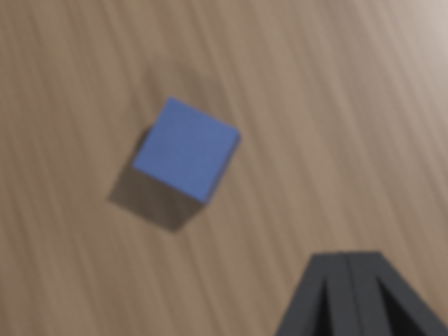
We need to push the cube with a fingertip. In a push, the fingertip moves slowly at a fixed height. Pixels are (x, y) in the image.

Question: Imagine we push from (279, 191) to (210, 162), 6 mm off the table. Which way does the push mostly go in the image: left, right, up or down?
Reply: left

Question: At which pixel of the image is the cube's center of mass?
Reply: (189, 152)

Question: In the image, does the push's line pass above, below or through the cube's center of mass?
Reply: Through it

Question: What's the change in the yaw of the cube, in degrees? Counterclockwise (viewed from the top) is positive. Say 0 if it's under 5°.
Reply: 0
